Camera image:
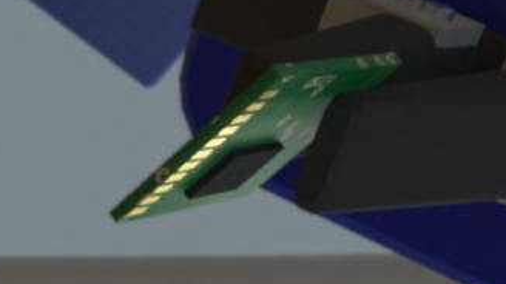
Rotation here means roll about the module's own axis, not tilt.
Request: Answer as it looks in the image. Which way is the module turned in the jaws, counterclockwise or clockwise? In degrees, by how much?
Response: clockwise, 28°

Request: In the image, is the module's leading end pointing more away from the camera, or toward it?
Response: toward

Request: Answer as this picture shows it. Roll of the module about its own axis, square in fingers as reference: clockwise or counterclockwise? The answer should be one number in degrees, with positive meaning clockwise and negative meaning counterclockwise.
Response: +28

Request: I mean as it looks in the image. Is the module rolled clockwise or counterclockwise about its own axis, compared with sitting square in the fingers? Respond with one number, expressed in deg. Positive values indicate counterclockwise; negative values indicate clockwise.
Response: -28
